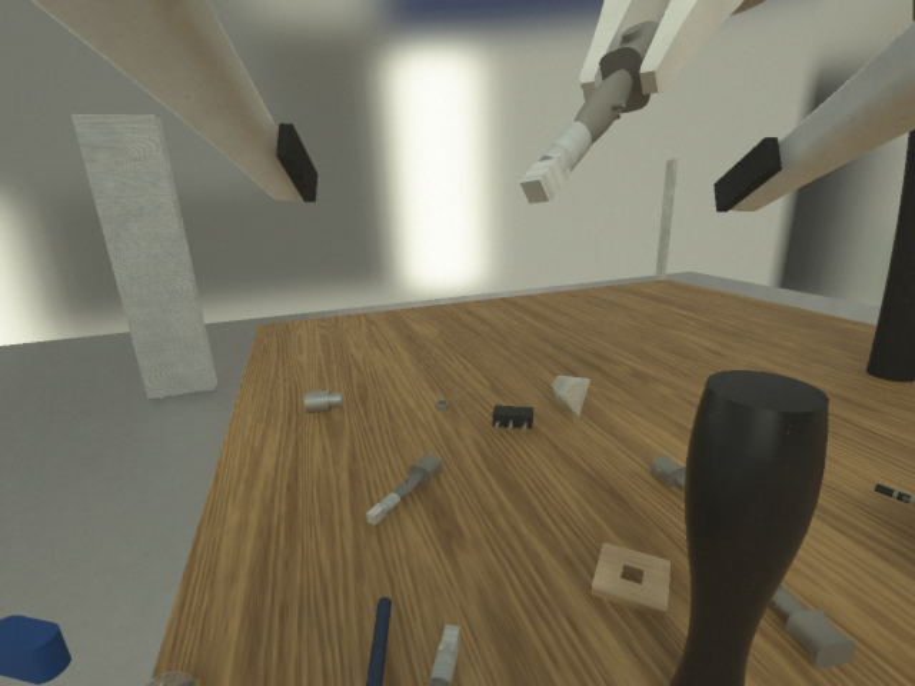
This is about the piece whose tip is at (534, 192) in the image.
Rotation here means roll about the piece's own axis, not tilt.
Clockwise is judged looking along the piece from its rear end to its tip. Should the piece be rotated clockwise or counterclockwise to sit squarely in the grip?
counterclockwise

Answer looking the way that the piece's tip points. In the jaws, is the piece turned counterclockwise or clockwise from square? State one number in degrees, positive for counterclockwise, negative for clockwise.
-8
